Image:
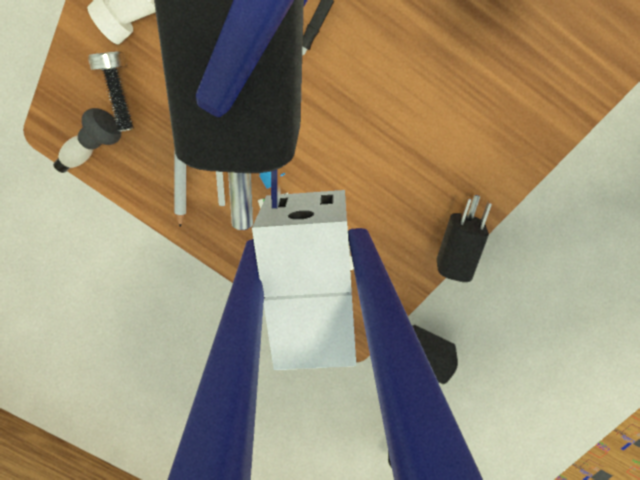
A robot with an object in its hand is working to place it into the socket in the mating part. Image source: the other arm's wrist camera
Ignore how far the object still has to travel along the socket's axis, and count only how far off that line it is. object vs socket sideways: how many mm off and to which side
14.0 mm, left
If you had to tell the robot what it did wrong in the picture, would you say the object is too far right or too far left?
I'd say it's too far left.
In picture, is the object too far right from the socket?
No
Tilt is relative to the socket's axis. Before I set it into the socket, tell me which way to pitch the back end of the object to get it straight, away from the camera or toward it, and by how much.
Away from the camera by 12°
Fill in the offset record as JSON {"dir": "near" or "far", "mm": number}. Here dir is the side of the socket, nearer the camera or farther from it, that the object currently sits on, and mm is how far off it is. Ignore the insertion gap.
{"dir": "near", "mm": 9.7}
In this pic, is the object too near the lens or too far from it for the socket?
Too near
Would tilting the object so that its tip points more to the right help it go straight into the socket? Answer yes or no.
yes
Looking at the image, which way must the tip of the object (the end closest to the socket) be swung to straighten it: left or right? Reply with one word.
right
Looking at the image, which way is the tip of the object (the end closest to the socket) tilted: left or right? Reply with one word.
left
